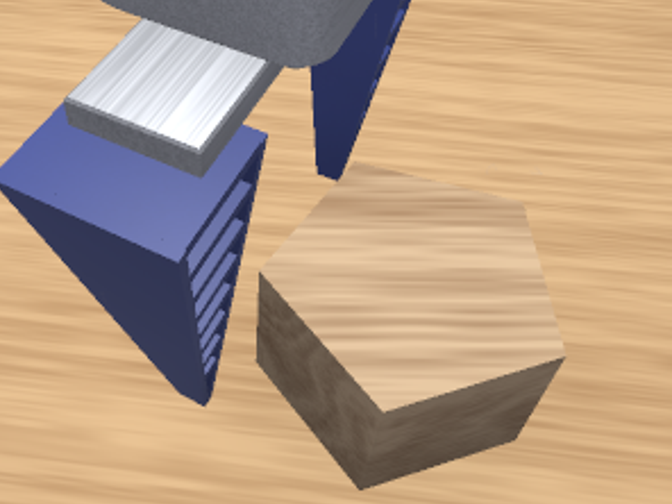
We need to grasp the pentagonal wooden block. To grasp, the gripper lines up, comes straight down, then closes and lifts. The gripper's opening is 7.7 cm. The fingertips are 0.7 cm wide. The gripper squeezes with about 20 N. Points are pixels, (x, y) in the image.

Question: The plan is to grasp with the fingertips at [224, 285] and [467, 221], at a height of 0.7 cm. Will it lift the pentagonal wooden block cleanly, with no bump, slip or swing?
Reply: No
